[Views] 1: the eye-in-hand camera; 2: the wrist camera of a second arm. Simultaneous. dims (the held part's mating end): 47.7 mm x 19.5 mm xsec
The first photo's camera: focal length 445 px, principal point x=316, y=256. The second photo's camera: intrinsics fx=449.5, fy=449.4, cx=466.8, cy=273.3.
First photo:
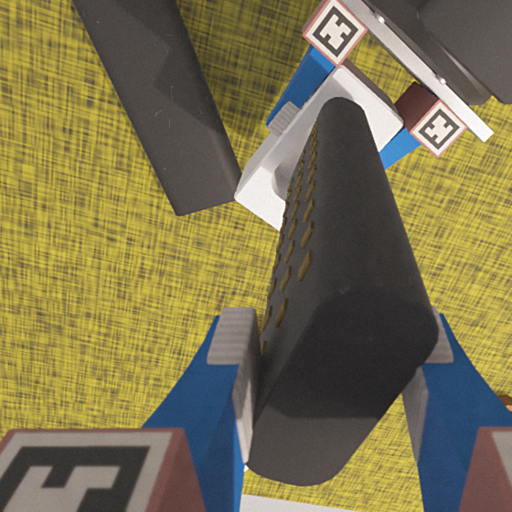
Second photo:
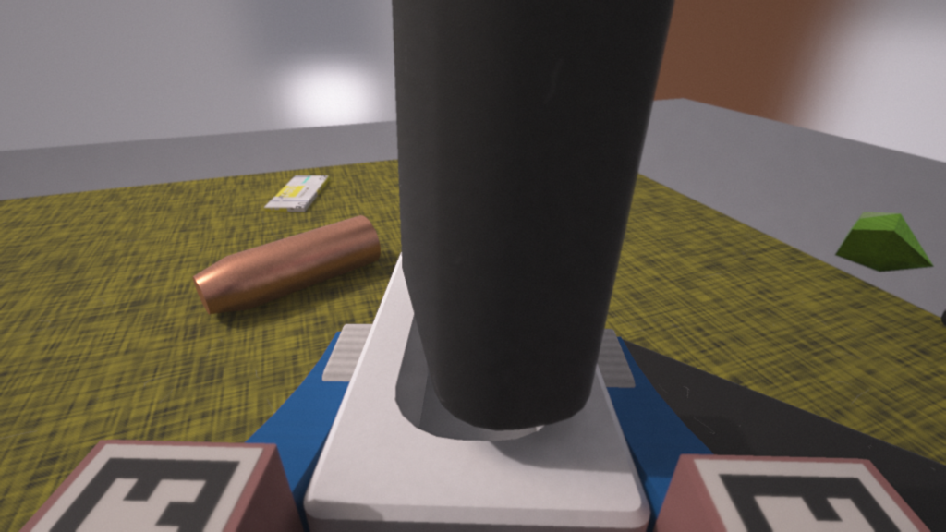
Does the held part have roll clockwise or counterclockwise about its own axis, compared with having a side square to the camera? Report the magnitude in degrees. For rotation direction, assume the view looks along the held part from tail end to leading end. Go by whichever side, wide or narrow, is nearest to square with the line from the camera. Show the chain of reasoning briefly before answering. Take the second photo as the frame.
Across its leading end, its midline runs from x=418, y=319 to x=533, y=306
Square to the camera, that would run from x=418, y=309 to x=538, y=316
So it's rolled about 17° counterclockwise
Answer: Counterclockwise, 17 degrees
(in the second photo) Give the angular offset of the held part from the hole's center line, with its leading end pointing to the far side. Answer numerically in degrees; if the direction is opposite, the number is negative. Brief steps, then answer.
If it were straight, the held part would be seen about 58° from end-on
It's seen about 57° from end-on
Its tail end leans 58 - 57 = 1° to the near side, so its leading end points to the far side
Answer: 1
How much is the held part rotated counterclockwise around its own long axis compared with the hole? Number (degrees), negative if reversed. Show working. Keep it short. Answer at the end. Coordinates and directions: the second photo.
Across its leading end, its midline runs from x=418, y=319 to x=533, y=306
Matched to the hole, that would run from x=417, y=310 to x=537, y=315
So it's rolled about 16° counterclockwise
Answer: 16
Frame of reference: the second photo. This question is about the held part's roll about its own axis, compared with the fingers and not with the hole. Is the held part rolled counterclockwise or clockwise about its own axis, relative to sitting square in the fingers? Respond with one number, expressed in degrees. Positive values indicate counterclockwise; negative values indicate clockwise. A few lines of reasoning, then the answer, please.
Across its leading end, its midline runs from x=418, y=319 to x=533, y=306
Square in the fingers, that would run from x=428, y=334 to x=520, y=294
So it's rolled about 25° clockwise
Answer: -25
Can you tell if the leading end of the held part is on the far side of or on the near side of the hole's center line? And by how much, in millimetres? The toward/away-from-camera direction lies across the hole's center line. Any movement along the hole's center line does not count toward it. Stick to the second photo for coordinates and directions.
Near side, 5.3 mm
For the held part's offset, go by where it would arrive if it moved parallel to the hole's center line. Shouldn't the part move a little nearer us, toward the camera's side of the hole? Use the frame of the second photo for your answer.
No
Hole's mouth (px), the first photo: x=318, y=158
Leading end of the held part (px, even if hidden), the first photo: x=326, y=154
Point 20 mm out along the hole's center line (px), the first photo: x=318, y=176
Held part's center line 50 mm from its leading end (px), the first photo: x=326, y=202
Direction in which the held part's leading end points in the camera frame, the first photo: [0.02, -0.51, 0.86]
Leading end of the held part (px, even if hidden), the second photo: x=477, y=312
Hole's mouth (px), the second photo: x=478, y=323
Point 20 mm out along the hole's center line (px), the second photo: x=480, y=212
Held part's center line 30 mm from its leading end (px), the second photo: x=488, y=108
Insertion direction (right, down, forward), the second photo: [0.00, 0.89, 0.45]
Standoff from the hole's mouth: 5.5 mm
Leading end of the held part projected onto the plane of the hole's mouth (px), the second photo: x=477, y=342
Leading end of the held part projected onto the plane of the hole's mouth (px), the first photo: x=326, y=149
